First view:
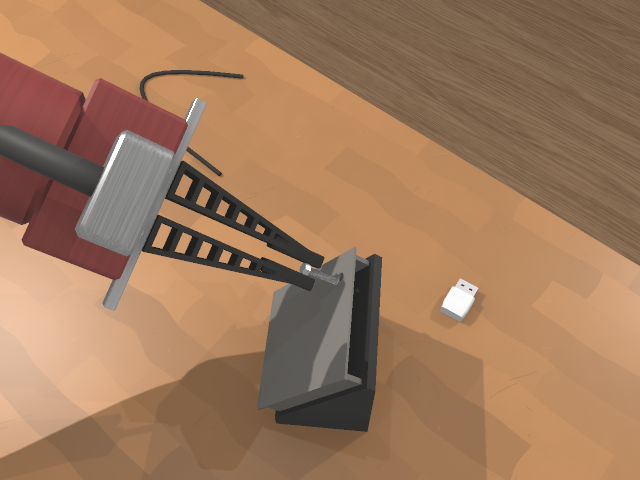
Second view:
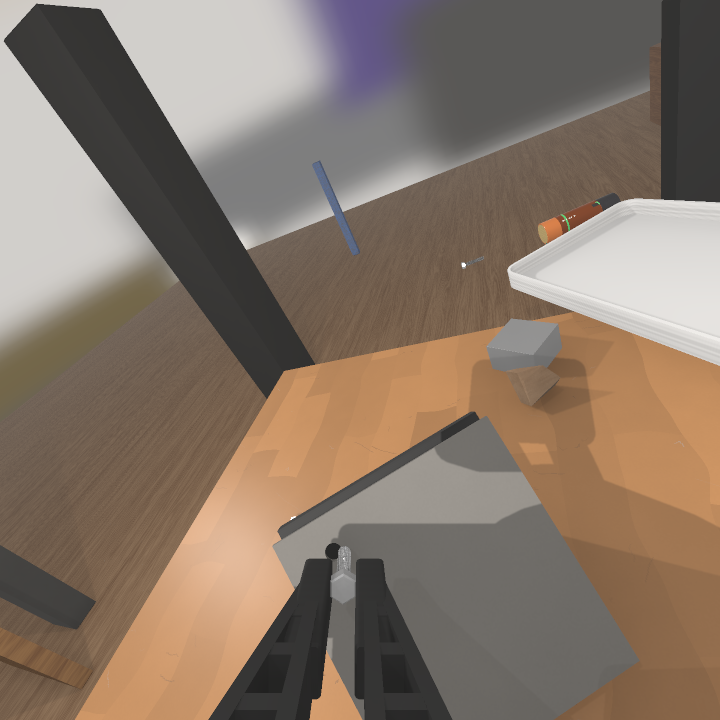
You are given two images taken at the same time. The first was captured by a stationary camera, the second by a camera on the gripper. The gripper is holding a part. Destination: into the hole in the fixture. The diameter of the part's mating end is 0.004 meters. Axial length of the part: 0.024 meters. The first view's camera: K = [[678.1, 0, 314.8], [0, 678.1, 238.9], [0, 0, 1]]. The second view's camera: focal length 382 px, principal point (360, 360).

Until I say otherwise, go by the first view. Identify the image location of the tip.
(336, 281)

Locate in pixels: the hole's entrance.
(340, 277)

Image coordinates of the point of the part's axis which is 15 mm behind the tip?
(315, 273)

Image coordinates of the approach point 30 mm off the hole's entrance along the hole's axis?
(298, 257)

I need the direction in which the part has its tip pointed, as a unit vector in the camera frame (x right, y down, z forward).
[0.82, 0.36, 0.46]

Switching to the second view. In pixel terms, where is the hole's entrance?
(333, 552)

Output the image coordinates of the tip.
(344, 552)

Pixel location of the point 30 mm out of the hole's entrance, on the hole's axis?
(324, 598)

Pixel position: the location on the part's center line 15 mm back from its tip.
(343, 573)

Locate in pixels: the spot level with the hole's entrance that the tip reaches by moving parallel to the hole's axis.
(344, 550)

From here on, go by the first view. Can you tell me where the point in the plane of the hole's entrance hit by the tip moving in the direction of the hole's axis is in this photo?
(338, 282)

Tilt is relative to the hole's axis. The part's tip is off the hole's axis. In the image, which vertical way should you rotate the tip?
Down

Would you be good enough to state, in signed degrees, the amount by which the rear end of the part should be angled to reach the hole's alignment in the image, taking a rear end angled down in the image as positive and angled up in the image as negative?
-2°

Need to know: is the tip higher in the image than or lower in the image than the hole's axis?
lower

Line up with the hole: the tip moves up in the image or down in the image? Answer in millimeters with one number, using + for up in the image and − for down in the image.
+3.4

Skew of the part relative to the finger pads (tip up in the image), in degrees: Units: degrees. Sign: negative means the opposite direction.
+1

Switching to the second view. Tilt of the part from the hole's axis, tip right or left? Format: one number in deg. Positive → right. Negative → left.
-2

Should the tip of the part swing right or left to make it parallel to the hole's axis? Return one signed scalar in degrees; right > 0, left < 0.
+2
